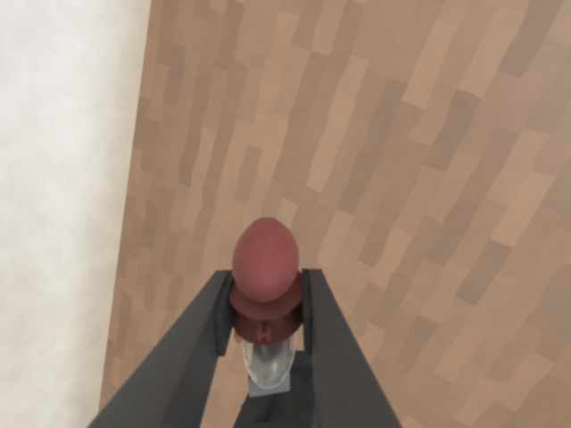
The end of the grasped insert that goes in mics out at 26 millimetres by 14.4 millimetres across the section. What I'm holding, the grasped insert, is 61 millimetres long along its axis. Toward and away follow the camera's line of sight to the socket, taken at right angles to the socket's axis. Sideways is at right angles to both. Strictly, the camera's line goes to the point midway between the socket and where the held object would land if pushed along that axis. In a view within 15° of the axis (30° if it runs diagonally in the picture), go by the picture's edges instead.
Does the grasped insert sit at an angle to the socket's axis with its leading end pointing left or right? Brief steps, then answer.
Leading end at (271, 371)
50 mm back along its center line: (266, 255)
If it were straight, that would be at (222, 266)
The difference has a component of 43.9 px right
At about 2.96 px/mm, that's 43.9 / 2.96 = 14.8 mm
Its rear end leans asin(14.8 / 50) = 17° that way, so its leading end points left
So: Left
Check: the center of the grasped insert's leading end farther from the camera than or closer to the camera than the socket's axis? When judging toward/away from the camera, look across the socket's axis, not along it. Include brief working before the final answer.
Leading end at (271, 371), socket at (286, 388)
Gap along the axis ≈ 9.3 mm
Pushed straight in, it lands at (279, 387)
Its miss has a component of 4.9 px farther from the camera
Scale that way ≈ 1.94 px/mm
Offset = 4.9 / 1.94 = 2.5 mm
So: Farther
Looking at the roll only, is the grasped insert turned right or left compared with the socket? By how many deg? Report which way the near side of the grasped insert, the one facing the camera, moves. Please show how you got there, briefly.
Across its leading end, its midline runs from (254, 371) to (289, 371)
Matched to the socket, that would run from (255, 367) to (288, 375)
So it's rolled about 18° right
So: 18° right
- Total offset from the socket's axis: 3.5 mm
